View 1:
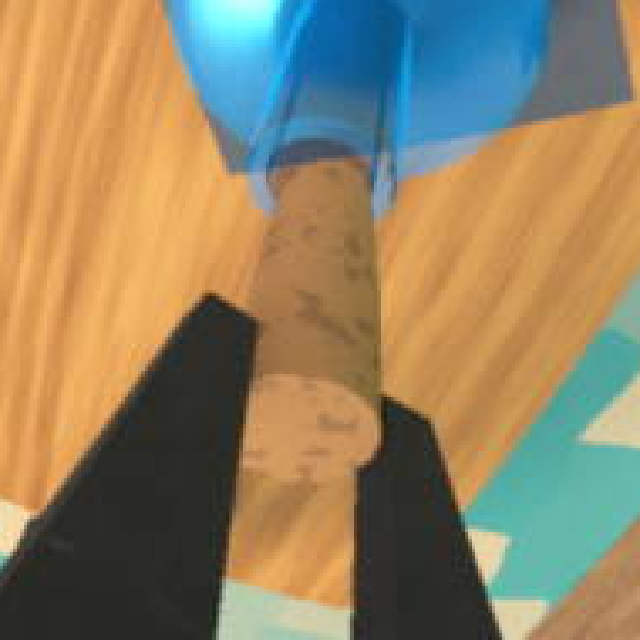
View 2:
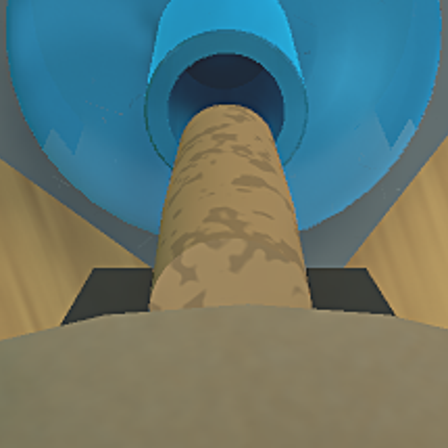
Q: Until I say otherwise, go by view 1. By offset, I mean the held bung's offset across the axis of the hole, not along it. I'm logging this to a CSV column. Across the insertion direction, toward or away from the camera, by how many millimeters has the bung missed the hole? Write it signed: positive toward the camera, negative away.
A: 2.7
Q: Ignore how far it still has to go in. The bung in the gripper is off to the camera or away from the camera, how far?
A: To the camera, 2.7 mm.
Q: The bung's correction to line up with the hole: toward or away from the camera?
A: Away
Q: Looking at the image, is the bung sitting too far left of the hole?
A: No
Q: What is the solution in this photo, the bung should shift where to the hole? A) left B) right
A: A
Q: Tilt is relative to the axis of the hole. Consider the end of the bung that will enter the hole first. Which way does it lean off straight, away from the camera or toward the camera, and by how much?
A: Away from the camera, 4.8°
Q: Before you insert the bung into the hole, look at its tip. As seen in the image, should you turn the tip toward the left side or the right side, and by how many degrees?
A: The right side, 2.5 degrees
